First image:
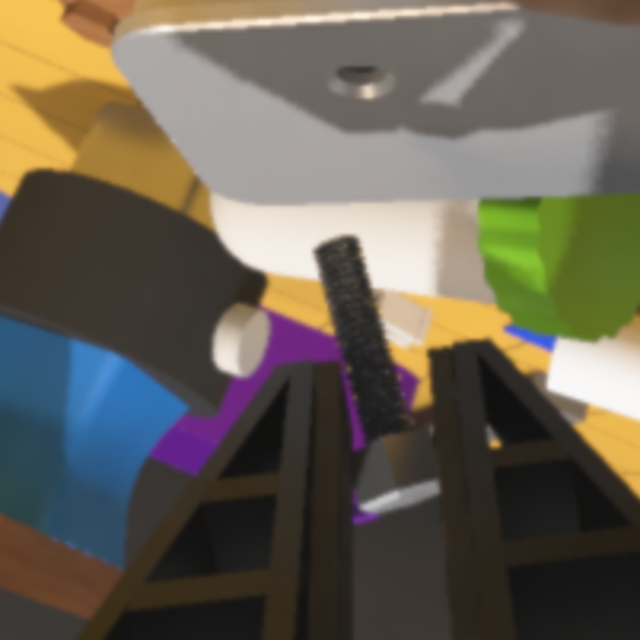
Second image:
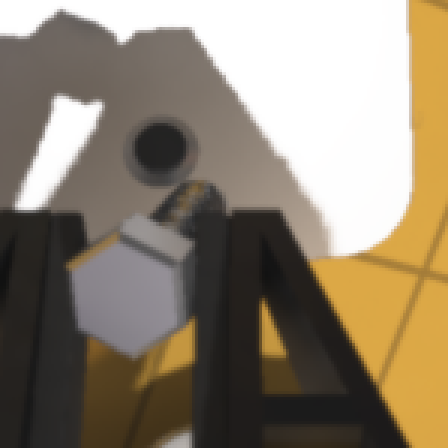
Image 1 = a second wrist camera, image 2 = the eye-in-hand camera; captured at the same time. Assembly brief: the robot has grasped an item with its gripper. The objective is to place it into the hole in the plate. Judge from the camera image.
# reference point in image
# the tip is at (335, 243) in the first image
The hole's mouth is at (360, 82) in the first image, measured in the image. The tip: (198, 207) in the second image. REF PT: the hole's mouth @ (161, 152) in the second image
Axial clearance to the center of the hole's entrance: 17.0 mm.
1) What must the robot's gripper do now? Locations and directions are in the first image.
Swing the item's tail end 18 degrees left and 3 degrees toward the camera, pivoting on its tip. Shift the item 1.8 mm right and 0.9 mm toward the camera. Then slide it straight in.
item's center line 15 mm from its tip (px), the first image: (379, 401)
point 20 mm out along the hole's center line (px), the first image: (352, 272)
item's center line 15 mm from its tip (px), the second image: (155, 260)
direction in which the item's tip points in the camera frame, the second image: [0.18, -0.27, 0.95]
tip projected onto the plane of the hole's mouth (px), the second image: (180, 145)
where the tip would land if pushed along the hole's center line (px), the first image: (343, 85)
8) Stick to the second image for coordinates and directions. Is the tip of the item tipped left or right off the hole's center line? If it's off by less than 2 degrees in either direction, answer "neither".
right
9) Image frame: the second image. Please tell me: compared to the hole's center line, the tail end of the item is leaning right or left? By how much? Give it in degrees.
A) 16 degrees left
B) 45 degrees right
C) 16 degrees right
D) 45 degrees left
A
